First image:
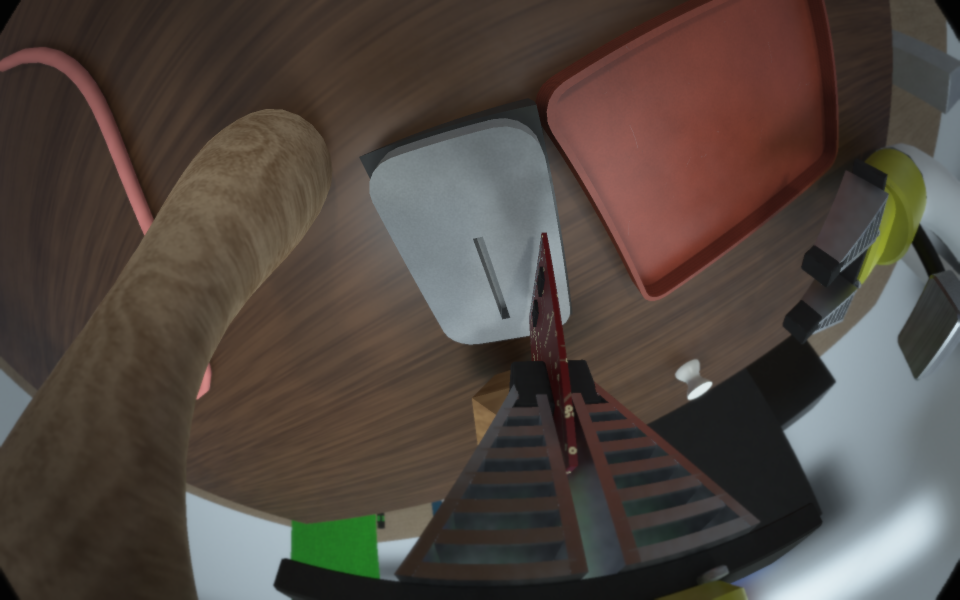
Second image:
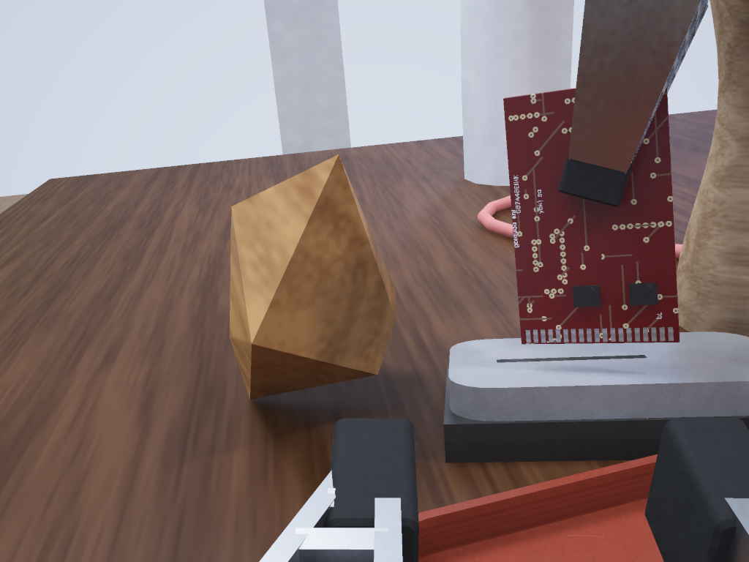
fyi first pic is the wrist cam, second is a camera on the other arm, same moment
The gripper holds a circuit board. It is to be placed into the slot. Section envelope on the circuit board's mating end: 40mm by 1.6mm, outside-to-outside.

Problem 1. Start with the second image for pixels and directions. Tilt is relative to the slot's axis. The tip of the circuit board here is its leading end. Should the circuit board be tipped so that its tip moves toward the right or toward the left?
Its tip should move toward the left.
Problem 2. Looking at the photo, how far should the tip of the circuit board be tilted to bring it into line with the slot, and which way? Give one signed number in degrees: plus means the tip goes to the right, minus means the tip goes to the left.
-2°
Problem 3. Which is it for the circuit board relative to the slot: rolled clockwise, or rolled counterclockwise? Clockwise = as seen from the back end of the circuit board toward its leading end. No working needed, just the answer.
Clockwise
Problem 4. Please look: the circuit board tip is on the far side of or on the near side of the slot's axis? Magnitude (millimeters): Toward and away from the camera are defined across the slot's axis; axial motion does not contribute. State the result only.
Near side, 15.2 mm
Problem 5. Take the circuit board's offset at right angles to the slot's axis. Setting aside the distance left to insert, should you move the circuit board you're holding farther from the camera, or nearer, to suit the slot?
Farther
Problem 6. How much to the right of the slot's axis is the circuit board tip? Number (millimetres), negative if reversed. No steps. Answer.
+7.3
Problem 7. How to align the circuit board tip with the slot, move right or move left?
Left
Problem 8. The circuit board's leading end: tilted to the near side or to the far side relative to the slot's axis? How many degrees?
Near side, 1°
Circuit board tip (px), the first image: (536, 280)
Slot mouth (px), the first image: (493, 282)
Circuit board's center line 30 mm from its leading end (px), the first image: (544, 356)
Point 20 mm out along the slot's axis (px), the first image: (494, 324)
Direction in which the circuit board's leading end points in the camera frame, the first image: [0.04, -0.75, 0.66]
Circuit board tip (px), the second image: (597, 342)
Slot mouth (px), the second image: (570, 358)
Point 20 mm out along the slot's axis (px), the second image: (568, 290)
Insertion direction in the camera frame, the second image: [0.06, 0.99, 0.15]
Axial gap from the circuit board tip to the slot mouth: 8.4 mm
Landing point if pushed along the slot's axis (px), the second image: (598, 373)
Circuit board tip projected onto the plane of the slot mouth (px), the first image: (534, 264)
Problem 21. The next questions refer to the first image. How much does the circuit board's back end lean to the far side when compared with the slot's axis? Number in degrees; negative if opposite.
+2
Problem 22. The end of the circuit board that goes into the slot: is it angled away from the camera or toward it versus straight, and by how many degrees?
Toward the camera, 2°
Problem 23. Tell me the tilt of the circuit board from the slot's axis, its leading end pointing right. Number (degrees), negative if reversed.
+1
